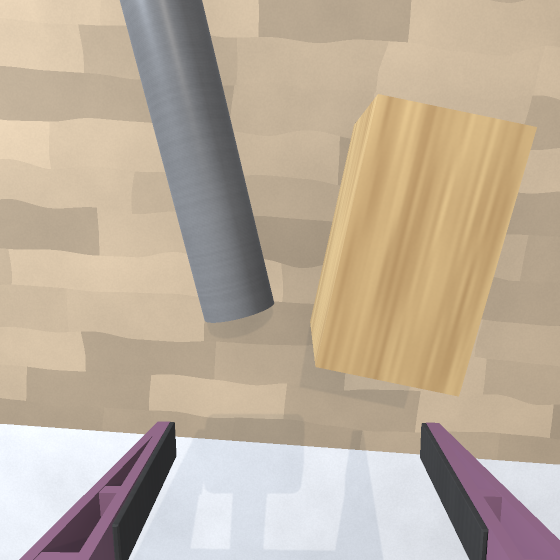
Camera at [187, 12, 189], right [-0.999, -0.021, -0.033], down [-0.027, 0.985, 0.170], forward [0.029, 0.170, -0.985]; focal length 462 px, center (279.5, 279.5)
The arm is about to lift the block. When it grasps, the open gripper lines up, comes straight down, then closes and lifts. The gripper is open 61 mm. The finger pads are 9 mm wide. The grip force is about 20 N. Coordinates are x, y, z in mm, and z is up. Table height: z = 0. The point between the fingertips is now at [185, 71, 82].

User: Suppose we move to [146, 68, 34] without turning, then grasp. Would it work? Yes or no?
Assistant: No

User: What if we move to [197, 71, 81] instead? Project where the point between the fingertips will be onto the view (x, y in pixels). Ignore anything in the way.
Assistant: [246, 435]

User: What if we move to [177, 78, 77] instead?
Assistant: [324, 456]

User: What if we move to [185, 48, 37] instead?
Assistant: [298, 310]

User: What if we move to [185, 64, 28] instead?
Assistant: [297, 345]

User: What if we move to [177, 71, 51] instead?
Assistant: [321, 390]

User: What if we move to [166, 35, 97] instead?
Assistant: [396, 316]

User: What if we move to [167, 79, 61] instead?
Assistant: [353, 432]
